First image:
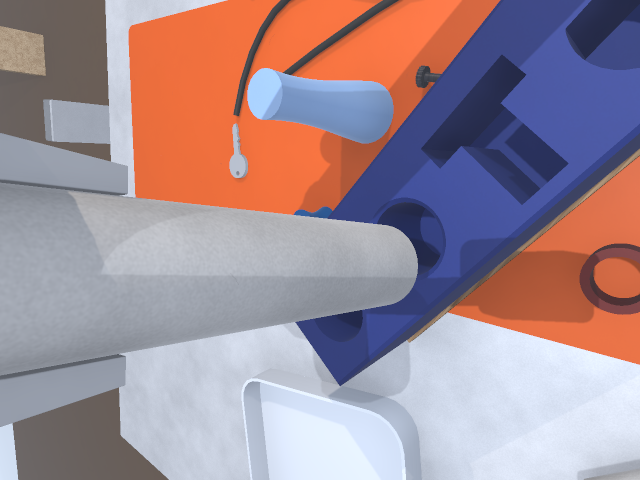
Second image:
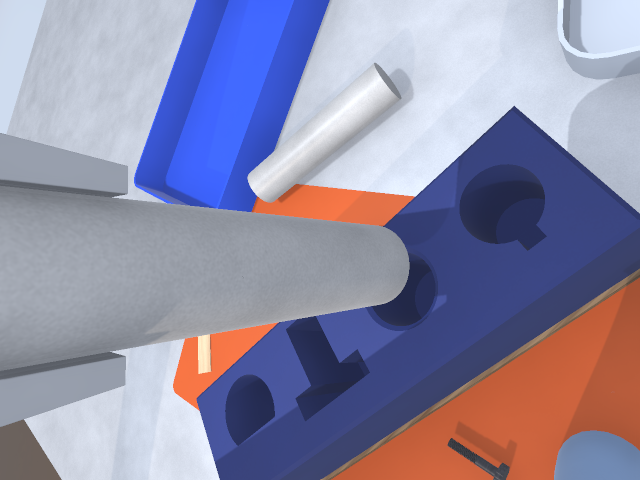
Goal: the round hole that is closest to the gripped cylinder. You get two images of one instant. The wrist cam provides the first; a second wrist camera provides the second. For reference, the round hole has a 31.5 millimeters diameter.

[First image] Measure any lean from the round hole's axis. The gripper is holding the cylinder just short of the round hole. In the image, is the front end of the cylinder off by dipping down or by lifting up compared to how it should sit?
down
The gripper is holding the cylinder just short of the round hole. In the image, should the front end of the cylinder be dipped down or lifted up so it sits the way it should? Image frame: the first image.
up
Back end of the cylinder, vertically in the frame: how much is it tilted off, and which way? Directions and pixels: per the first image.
9.0°, up
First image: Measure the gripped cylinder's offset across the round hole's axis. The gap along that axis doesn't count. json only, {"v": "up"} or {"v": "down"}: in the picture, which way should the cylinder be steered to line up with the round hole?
{"v": "up"}
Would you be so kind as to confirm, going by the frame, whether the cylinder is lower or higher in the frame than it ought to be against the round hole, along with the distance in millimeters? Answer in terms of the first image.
Lower, 6.5 mm
